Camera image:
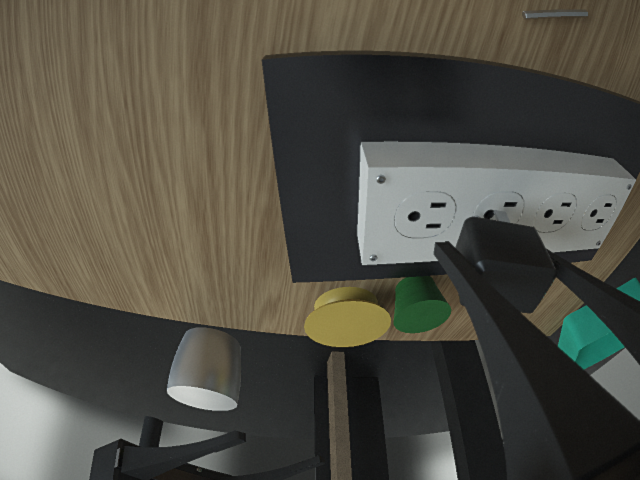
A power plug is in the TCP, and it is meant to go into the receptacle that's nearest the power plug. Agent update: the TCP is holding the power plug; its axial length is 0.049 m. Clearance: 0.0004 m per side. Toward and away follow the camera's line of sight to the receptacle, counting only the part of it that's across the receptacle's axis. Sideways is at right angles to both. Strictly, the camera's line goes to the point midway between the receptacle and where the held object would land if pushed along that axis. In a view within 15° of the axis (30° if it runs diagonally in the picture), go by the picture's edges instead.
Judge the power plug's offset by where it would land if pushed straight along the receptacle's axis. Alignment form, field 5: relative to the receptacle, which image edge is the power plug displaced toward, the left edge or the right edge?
Left edge

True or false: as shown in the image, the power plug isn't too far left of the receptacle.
False

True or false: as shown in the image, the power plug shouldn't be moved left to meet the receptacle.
True

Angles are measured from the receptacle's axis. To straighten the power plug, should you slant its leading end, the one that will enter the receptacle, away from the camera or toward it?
toward

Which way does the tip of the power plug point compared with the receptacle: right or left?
Right

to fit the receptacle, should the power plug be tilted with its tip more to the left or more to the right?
left
